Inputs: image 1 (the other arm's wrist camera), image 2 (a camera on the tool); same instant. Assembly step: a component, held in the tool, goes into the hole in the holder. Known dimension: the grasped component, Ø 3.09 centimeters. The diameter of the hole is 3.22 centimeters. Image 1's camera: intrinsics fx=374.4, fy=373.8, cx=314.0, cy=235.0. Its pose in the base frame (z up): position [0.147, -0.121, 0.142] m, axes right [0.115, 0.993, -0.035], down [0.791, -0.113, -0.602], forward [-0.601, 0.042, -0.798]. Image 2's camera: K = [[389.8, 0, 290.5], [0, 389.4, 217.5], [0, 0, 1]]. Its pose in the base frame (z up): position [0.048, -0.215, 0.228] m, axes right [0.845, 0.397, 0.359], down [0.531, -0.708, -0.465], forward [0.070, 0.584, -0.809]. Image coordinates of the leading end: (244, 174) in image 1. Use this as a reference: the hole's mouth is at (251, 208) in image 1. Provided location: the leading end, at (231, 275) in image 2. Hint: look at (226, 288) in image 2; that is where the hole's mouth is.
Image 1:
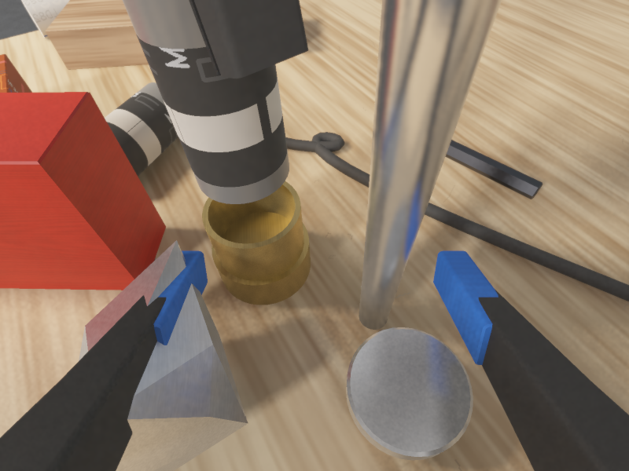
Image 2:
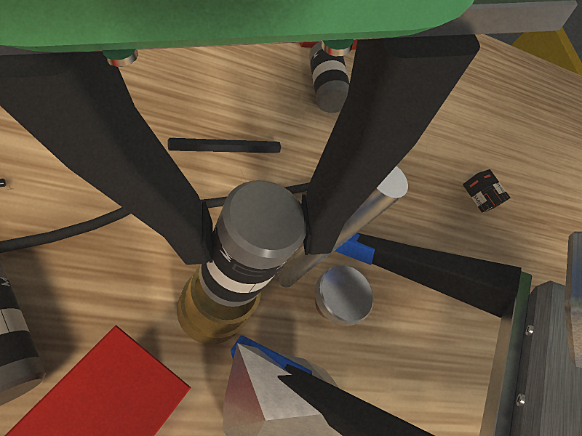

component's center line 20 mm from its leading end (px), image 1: (231, 124)
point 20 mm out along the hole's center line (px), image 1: (241, 168)
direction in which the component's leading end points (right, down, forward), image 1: [0.06, 0.62, 0.78]
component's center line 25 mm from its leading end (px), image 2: (243, 255)
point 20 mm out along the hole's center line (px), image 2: (236, 274)
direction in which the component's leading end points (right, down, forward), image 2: [-0.33, 0.47, 0.82]
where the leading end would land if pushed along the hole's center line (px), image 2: (224, 286)
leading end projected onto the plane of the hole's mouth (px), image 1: (252, 204)
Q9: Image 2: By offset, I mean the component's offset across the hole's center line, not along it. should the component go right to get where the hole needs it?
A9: yes
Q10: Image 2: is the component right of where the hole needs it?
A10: no
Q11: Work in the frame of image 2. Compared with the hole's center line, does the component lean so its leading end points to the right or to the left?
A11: right
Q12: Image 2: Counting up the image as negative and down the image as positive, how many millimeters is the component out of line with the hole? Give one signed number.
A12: -1.0 mm
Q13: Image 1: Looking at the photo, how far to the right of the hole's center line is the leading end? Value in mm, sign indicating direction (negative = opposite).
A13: 0.6
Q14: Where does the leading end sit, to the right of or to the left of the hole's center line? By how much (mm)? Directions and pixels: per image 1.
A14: right, 0.6 mm
